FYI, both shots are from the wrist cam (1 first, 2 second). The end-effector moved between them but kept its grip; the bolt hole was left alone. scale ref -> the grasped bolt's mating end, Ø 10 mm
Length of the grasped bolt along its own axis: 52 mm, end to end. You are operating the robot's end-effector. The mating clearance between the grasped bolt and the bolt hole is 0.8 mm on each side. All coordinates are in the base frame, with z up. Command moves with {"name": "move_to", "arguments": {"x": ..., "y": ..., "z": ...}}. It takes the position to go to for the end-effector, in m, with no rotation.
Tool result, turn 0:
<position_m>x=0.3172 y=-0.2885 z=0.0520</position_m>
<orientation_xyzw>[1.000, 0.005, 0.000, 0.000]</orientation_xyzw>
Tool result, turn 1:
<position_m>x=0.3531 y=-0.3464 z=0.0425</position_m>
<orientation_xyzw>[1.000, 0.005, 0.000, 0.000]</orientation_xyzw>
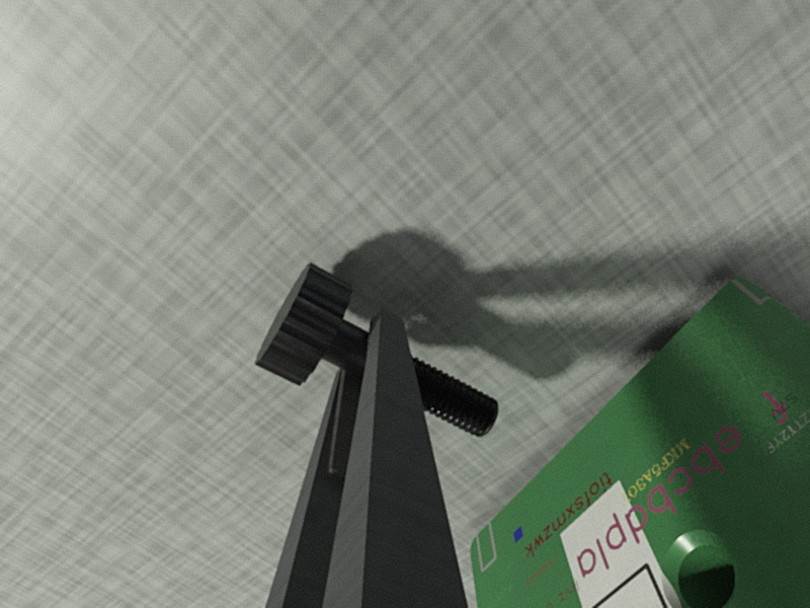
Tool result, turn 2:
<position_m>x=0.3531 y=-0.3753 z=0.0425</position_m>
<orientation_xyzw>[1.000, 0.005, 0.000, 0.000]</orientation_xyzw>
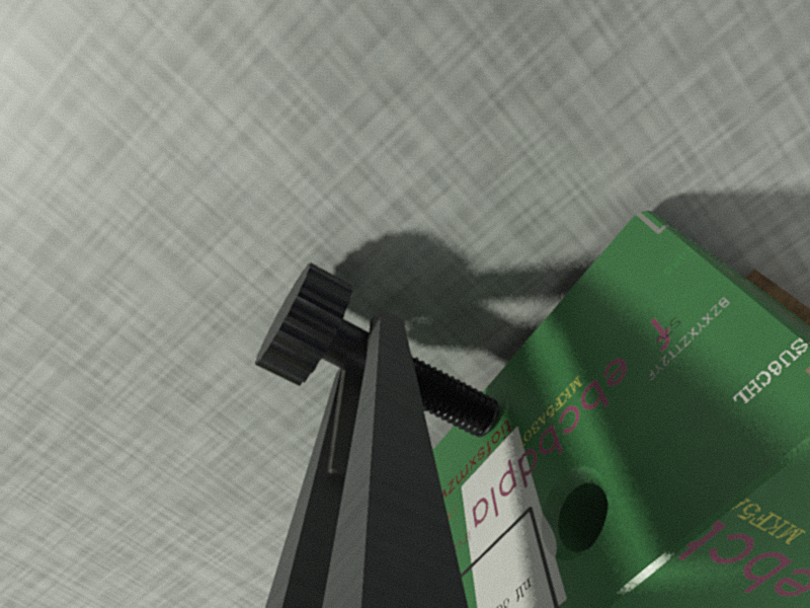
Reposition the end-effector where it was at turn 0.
{"name": "move_to", "arguments": {"x": 0.3172, "y": -0.2885, "z": 0.0520}}
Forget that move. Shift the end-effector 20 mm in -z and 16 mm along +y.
{"name": "move_to", "arguments": {"x": 0.3531, "y": -0.3593, "z": 0.0225}}
